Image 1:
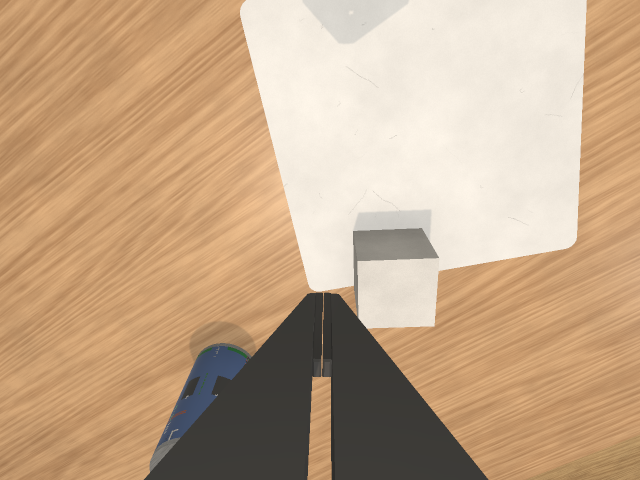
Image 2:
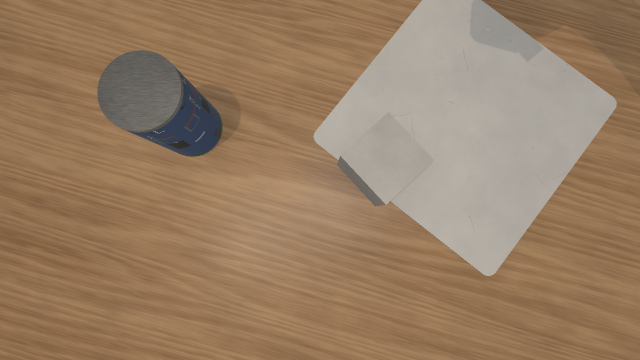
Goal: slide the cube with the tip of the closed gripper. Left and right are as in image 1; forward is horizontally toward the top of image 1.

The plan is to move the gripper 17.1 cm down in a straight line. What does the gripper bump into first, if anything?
Nothing
